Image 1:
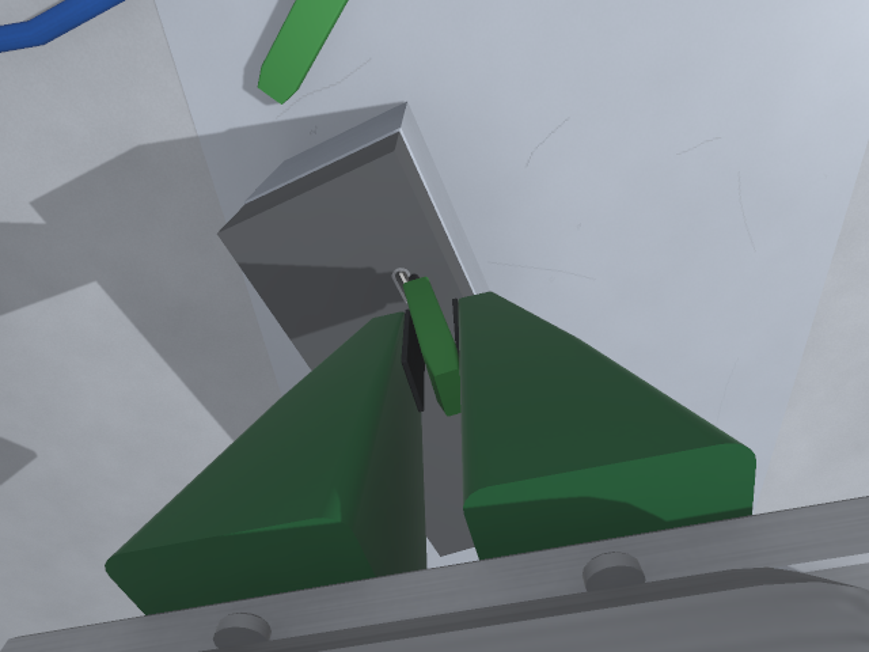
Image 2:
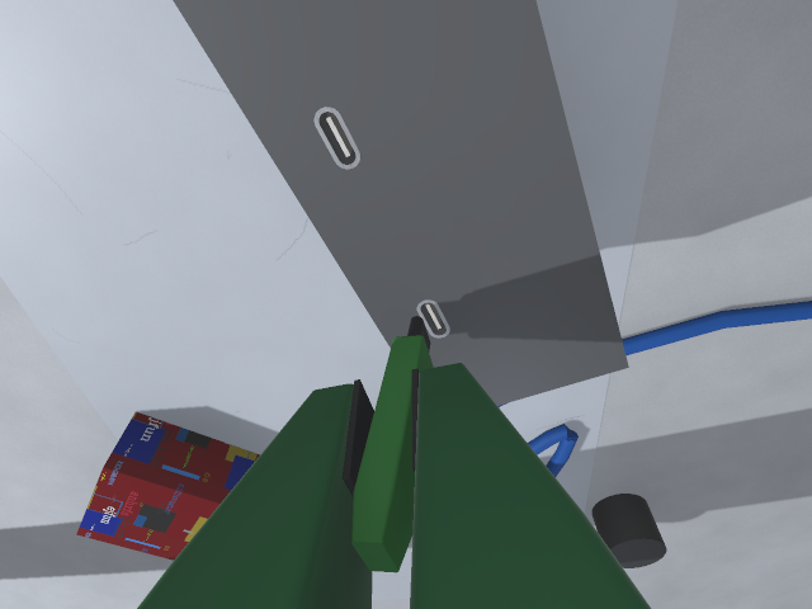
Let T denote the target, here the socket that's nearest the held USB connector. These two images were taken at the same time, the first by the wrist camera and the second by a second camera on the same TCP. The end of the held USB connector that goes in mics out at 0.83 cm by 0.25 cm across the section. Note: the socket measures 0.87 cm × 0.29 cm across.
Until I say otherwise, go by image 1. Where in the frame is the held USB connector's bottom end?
(417, 289)
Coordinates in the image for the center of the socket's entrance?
(406, 286)
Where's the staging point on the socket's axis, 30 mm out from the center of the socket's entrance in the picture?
(400, 357)
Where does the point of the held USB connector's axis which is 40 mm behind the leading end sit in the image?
(449, 383)
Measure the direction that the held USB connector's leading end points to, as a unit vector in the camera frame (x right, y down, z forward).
[-0.16, -0.45, 0.88]
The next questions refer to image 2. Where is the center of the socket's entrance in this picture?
(433, 319)
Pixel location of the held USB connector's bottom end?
(421, 331)
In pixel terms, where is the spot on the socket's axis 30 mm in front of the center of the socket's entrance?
(441, 442)
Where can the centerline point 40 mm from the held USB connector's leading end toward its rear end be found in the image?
(380, 534)
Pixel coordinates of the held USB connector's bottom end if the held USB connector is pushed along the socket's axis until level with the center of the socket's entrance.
(420, 322)
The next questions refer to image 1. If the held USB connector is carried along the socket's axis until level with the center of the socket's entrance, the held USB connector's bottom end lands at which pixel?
(417, 283)
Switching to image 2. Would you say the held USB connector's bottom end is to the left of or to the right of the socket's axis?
Left
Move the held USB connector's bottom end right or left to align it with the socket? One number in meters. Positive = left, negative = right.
-0.003
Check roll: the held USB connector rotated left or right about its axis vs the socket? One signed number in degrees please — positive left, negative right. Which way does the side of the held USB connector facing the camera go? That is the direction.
-10
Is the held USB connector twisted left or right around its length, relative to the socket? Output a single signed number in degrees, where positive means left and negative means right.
-10
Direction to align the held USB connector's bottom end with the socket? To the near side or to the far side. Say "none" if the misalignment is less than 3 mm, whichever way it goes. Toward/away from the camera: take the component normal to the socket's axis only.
none
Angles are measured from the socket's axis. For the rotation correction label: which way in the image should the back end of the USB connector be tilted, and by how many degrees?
Right, 9°
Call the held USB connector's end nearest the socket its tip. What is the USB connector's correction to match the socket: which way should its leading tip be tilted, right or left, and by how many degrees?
Left, 9 degrees
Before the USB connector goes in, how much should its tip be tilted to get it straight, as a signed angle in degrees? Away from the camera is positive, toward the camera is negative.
+3°
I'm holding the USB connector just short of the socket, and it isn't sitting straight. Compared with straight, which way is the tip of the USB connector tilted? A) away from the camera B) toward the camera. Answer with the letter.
B
